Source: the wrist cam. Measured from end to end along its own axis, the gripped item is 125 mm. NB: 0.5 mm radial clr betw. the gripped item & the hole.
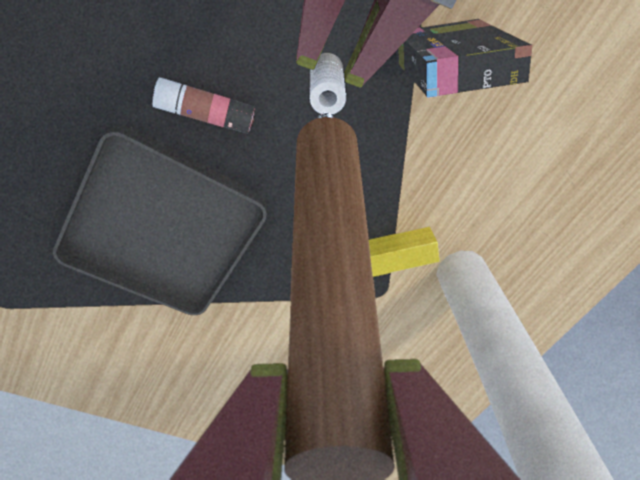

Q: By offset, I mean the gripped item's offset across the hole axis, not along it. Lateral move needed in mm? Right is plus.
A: 1.1 mm
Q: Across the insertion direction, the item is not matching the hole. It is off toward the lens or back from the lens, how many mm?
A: Back from the lens, 3.3 mm.
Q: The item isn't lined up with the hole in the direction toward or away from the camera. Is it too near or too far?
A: Too far
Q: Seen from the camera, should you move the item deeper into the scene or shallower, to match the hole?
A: Shallower
